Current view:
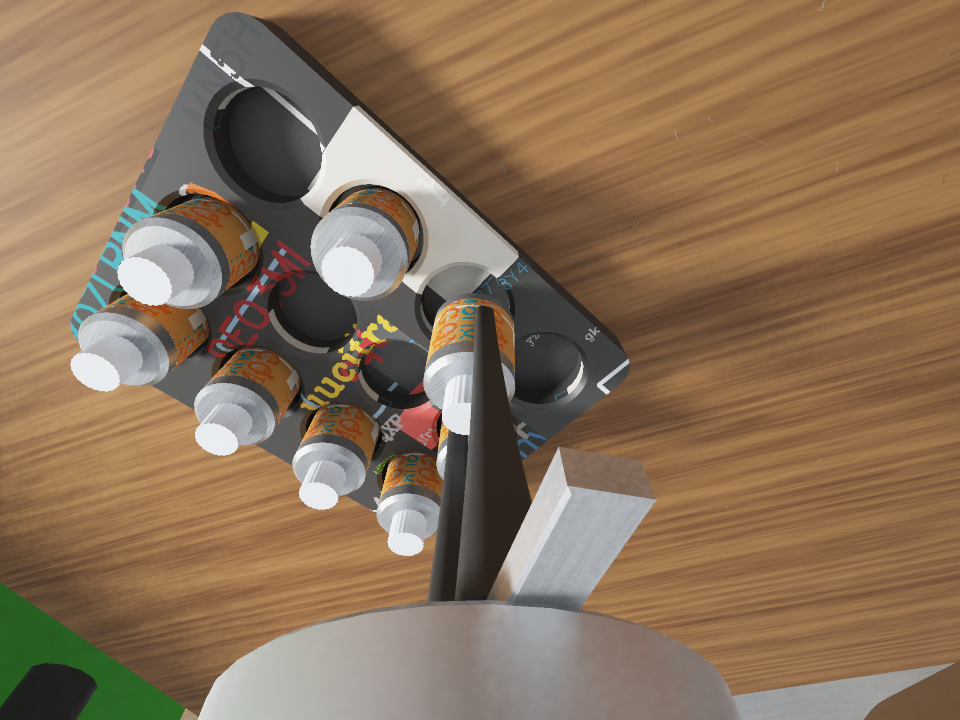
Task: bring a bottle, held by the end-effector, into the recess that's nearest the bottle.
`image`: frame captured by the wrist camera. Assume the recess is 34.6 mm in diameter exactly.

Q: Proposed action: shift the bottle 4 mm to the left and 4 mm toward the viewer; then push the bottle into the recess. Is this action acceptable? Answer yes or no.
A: No. Swing the bottle's back end 11° toward the viewer, pivoting on its leading end. Then make that move, and slide it straight in.
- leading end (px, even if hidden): (474, 323)
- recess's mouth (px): (464, 310)
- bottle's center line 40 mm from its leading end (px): (468, 399)
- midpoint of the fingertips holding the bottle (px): (470, 359)
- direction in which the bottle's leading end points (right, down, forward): [0.04, -0.66, 0.75]
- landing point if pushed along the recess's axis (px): (474, 320)
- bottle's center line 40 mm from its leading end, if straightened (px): (471, 381)
